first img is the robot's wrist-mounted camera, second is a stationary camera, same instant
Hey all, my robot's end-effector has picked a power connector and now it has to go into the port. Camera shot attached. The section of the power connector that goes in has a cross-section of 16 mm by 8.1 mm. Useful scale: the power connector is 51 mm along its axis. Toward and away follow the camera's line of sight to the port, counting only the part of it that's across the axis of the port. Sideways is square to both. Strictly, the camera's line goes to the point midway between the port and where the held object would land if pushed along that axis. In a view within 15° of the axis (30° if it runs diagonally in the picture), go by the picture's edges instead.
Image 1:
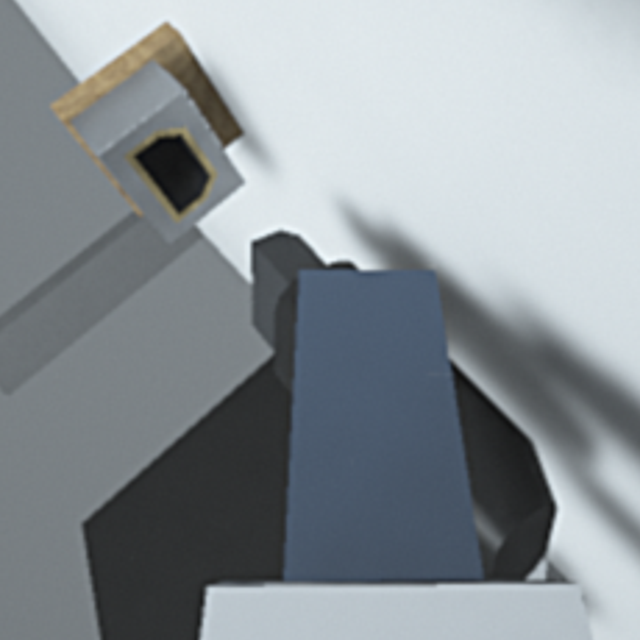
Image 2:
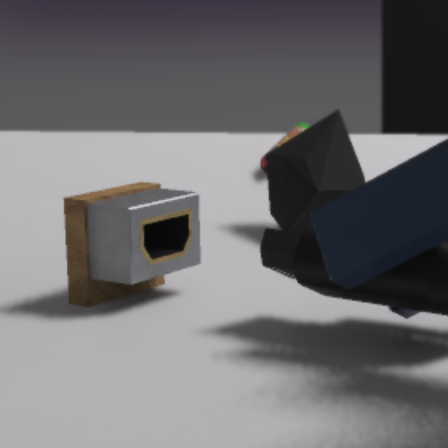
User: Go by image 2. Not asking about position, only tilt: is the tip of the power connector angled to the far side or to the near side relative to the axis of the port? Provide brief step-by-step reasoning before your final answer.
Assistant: Tip at (280, 254)
30 mm back along its center line: (391, 270)
If it were straight, that would be at (395, 269)
The difference has a component of 3.6 px to the near side
At about 2.32 px/mm, that's 3.6 / 2.32 = 1.6 mm
Its tail end leans asin(1.6 / 30) = 3° that way, so its tip points to the far side
Final answer: Far side
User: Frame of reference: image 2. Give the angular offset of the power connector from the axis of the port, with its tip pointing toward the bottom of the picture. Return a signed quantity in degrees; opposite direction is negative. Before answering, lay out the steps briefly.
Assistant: Tip at (280, 254)
30 mm back along its center line: (391, 270)
If it were straight, that would be at (395, 269)
The difference has a component of 1.9 px toward the bottom of the picture
At about 4.7 px/mm, that's 1.9 / 4.7 = 0.4 mm
Its tail end leans asin(0.4 / 30) = 1° that way, so its tip points toward the top of the picture
Final answer: -1
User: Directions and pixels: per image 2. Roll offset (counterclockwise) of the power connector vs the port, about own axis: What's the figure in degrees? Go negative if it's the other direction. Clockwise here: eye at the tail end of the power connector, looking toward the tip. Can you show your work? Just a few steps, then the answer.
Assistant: Across its tip, its midline runs from (275, 272) to (284, 237)
Matched to the port, that would run from (280, 272) to (280, 237)
So it's rolled about 26° clockwise
Final answer: -26
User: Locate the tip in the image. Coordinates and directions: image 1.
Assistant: (274, 272)
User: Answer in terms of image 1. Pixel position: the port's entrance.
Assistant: (176, 170)
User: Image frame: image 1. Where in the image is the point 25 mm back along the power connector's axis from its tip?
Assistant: (375, 387)
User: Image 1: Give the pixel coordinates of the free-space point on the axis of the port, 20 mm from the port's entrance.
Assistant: (230, 230)
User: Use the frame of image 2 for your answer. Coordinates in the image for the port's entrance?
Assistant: (166, 237)
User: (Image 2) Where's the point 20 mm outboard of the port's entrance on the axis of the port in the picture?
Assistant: (234, 245)
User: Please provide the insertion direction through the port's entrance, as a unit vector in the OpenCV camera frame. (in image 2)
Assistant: [-0.85, -0.11, 0.52]
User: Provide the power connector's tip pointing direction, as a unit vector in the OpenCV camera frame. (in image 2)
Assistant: [-0.82, -0.12, 0.56]
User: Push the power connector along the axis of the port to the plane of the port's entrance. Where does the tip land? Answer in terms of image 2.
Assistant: (167, 240)
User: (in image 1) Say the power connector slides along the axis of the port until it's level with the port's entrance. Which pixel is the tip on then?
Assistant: (180, 167)
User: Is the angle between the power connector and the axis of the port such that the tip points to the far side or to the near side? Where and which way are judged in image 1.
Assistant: Near side
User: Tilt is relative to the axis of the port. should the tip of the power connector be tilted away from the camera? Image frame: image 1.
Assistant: yes
